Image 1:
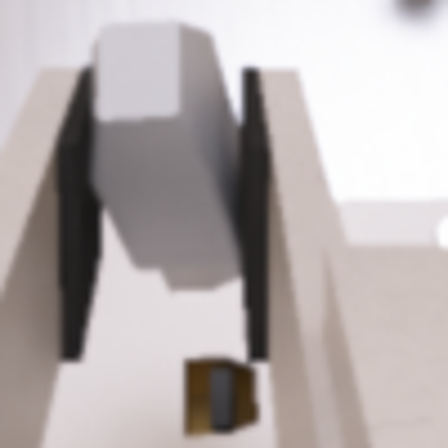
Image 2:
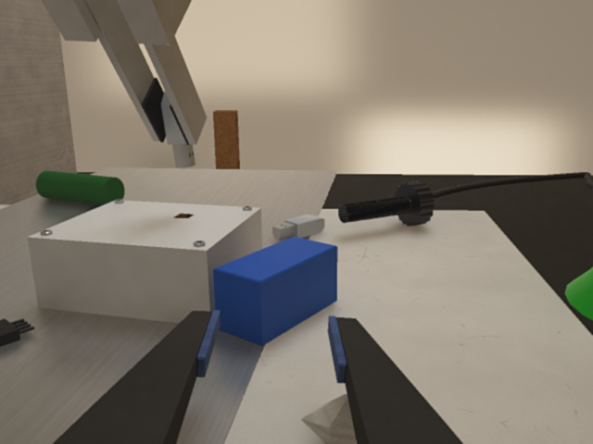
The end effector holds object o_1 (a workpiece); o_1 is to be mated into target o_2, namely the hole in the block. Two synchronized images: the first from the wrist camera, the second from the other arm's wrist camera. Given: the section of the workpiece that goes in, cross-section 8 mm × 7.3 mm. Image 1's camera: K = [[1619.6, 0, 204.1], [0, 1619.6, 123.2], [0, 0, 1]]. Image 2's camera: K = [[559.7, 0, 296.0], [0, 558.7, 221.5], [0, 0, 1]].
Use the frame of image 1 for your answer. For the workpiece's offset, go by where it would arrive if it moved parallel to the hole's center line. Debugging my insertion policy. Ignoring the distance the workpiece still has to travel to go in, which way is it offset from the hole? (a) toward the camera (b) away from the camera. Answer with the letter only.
b
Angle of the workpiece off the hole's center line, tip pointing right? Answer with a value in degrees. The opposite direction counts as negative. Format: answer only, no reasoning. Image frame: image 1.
5.1
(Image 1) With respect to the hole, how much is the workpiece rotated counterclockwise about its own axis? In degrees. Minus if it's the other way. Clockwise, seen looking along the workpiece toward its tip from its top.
0.0
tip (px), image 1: [207, 252]
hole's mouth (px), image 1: [221, 395]
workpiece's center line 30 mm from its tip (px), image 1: [154, 109]
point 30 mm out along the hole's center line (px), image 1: [204, 289]
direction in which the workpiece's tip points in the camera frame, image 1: [0.14, 0.45, 0.88]
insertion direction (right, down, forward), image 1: [0.06, 0.47, 0.88]
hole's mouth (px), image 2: [183, 215]
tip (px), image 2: [186, 166]
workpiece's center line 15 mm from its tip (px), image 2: [181, 135]
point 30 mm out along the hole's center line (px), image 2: [179, 155]
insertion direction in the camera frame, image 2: [0.01, 0.96, 0.27]
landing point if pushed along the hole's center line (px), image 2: [189, 212]
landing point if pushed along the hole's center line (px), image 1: [219, 338]
